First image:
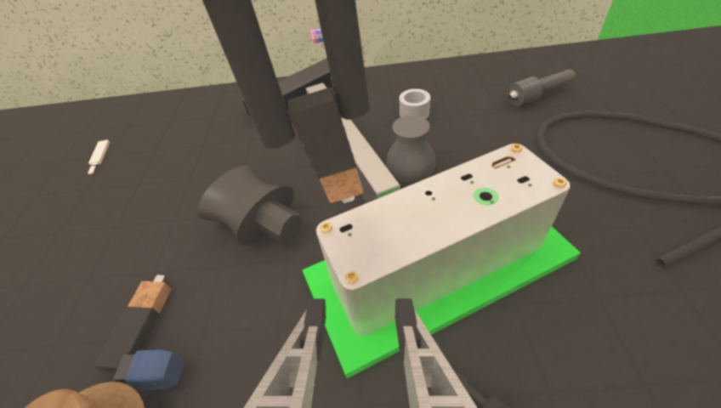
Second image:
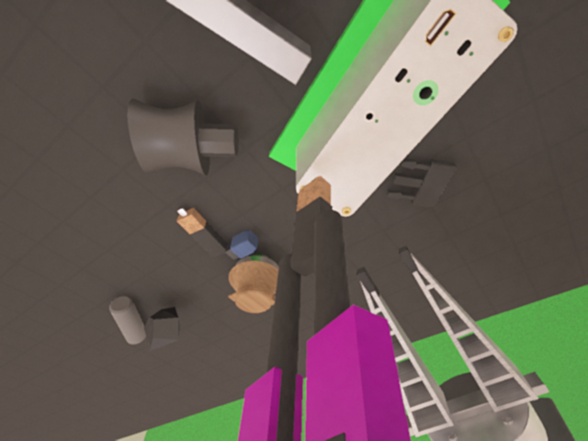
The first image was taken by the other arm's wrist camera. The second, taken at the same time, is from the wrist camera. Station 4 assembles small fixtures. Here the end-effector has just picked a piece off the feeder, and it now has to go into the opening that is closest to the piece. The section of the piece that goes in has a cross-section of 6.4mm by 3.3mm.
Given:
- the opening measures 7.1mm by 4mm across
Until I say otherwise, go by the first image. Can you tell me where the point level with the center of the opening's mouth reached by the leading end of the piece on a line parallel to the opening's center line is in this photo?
(351, 214)

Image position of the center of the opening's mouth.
(346, 228)

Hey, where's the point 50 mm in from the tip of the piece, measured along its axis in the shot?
(317, 119)

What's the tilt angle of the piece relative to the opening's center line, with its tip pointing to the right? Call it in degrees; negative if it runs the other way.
+7

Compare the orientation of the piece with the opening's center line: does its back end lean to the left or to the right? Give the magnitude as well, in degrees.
Left, 7°

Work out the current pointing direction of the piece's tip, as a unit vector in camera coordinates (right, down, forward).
[0.21, 0.61, 0.76]

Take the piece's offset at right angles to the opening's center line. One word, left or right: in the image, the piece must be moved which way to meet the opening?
left

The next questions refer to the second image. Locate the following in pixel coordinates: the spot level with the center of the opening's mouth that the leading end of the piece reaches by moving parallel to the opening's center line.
(314, 169)

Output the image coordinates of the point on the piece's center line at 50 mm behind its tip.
(311, 249)

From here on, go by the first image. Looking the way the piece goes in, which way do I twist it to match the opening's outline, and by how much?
Counterclockwise, 14°

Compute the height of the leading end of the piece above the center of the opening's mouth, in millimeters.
11.6 mm

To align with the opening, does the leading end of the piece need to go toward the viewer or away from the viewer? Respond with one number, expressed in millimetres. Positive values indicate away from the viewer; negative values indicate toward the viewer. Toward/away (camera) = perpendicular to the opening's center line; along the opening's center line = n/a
-8.3

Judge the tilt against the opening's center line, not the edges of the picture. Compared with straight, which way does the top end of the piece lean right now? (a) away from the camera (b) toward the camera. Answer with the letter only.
b

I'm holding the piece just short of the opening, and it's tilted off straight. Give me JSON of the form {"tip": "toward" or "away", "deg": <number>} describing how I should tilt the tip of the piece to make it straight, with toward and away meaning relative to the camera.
{"tip": "toward", "deg": 2}

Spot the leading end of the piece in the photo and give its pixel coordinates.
(348, 199)

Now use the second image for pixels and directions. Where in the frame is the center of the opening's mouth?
(318, 182)

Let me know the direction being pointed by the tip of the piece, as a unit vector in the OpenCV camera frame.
[0.08, -0.72, 0.69]

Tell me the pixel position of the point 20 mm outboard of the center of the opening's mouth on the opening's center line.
(320, 201)

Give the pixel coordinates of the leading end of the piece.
(315, 180)
